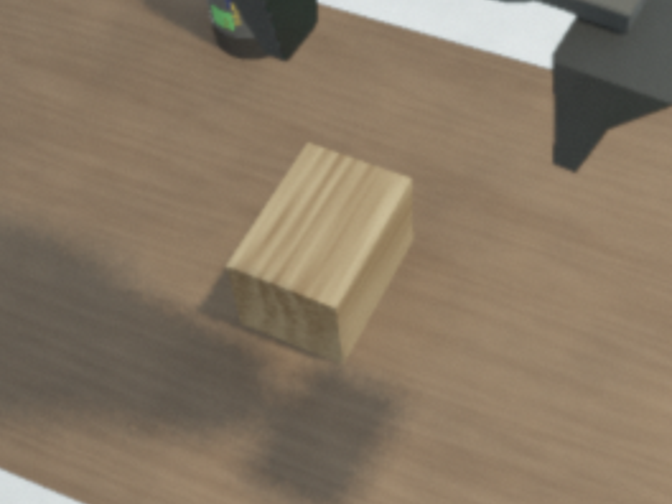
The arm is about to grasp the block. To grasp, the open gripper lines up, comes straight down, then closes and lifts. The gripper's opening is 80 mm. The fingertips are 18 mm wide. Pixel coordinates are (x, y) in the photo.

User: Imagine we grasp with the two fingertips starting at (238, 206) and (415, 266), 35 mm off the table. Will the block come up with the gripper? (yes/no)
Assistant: yes
